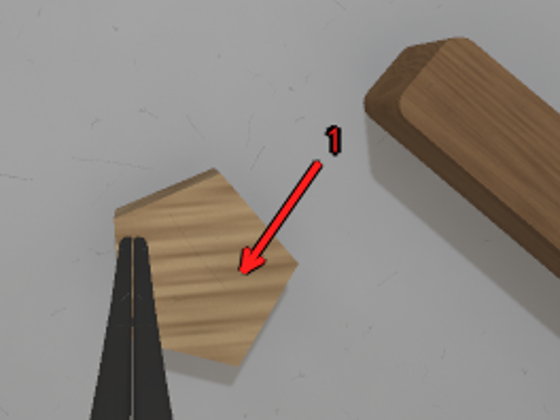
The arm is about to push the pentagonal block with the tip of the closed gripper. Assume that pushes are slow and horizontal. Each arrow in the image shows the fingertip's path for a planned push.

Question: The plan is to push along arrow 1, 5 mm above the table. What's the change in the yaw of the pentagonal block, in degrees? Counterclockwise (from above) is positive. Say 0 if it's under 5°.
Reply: -30

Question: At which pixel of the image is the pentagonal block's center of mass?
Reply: [196, 264]

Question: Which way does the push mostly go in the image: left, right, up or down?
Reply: down

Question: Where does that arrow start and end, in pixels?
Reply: From [317, 164] to [244, 269]
